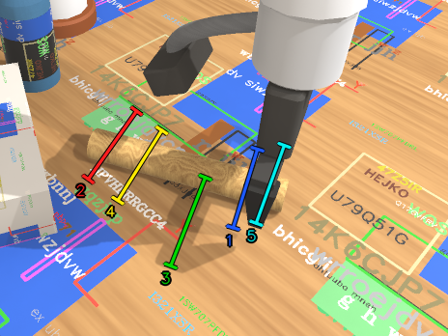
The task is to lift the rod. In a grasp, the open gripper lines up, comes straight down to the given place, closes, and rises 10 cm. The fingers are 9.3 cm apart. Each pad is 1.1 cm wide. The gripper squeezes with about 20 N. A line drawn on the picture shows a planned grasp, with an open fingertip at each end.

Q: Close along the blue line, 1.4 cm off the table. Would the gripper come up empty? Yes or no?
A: No
